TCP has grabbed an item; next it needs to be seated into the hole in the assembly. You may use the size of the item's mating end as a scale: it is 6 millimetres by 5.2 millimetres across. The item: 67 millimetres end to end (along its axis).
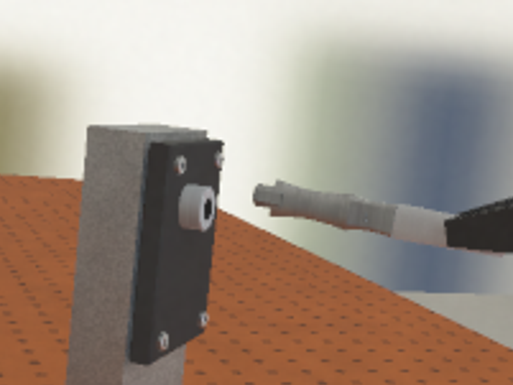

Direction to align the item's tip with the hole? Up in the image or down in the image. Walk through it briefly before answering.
Tip at [255, 194], hole at [208, 209]
Gap along the axis ≈ 10.6 mm
Pushed straight in, it lands at [218, 189]
Its miss has a component of 21.3 px up in the image
Scale that way ≈ 3.75 px/mm
Offset = 21.3 / 3.75 = 5.7 mm
=> Down
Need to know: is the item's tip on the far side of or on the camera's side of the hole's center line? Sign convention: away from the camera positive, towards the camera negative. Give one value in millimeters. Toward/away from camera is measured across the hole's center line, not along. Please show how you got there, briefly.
Tip at [255, 194], hole at [208, 209]
Gap along the axis ≈ 10.6 mm
Pushed straight in, it lands at [218, 189]
Its miss has a component of 7.4 px away from the camera
Scale that way ≈ 1.21 px/mm
Offset = 7.4 / 1.21 = 6.1 mm
=> 6.1
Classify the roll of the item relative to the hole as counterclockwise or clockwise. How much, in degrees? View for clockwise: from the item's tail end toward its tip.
Can't tell exactly from this view: probably between 48° clockwise and 5° counterclockwise. I'd look again from closer, or from another side.
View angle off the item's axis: 72°
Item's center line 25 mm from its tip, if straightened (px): [346, 207]
